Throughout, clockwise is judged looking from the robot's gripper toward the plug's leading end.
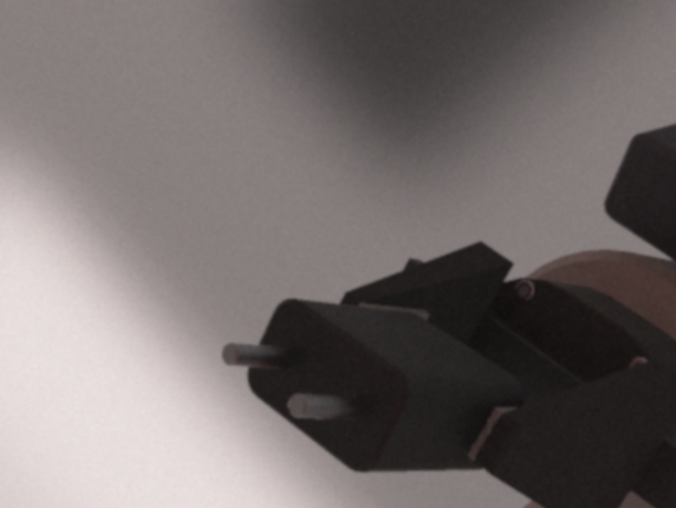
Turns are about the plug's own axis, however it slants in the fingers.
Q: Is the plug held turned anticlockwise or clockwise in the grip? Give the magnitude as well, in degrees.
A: Clockwise, 4.2 degrees
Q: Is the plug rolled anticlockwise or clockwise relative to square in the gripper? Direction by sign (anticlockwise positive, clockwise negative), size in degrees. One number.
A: -4.2
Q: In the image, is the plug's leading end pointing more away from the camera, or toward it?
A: Toward
